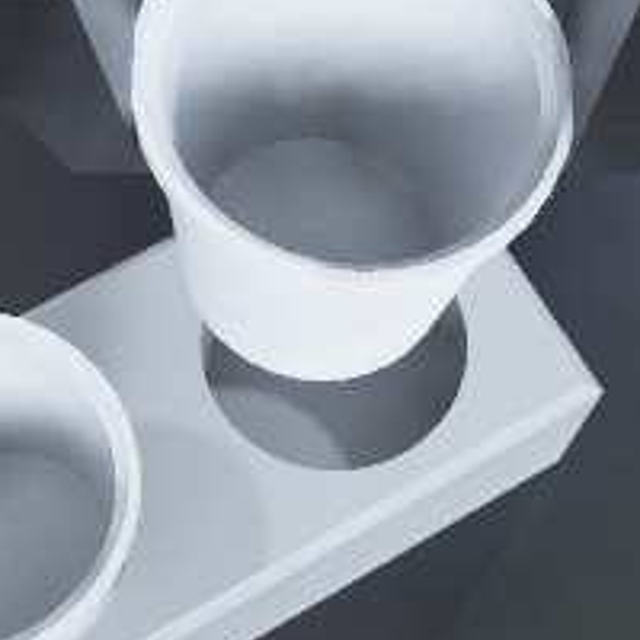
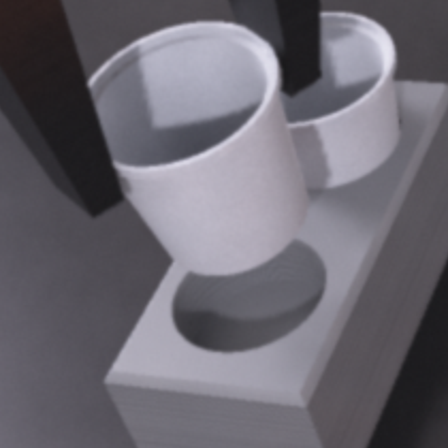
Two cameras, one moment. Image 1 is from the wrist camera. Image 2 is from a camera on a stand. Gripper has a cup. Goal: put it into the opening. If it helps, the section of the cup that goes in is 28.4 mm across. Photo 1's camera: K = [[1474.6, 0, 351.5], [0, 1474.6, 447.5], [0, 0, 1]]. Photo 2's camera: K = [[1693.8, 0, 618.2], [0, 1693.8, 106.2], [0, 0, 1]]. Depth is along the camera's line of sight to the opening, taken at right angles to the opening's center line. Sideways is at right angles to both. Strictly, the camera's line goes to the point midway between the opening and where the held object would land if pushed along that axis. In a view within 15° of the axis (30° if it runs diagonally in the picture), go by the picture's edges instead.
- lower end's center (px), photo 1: (317, 254)
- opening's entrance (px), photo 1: (334, 342)
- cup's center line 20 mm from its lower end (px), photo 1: (337, 160)
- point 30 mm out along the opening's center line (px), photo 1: (345, 234)
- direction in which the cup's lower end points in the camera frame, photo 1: [-0.12, 0.31, 0.94]
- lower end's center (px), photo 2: (236, 218)
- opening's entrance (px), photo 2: (249, 291)
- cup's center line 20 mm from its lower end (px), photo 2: (202, 147)
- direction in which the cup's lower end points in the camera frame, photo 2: [0.16, 0.70, 0.70]
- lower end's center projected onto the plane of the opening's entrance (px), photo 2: (265, 289)
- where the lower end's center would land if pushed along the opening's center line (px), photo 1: (313, 325)
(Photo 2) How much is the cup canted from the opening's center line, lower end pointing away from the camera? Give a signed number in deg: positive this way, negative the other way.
2.7
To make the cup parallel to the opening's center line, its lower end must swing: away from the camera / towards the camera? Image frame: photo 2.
towards
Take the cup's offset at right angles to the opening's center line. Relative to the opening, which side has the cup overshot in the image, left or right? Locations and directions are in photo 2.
Right
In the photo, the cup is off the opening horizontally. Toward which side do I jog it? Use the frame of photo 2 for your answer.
The left side
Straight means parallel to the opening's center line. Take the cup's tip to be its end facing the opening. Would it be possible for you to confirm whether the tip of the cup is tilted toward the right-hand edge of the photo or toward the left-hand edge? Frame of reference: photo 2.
It is tilted toward the right-hand edge.
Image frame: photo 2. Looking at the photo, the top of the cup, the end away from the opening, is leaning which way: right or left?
left
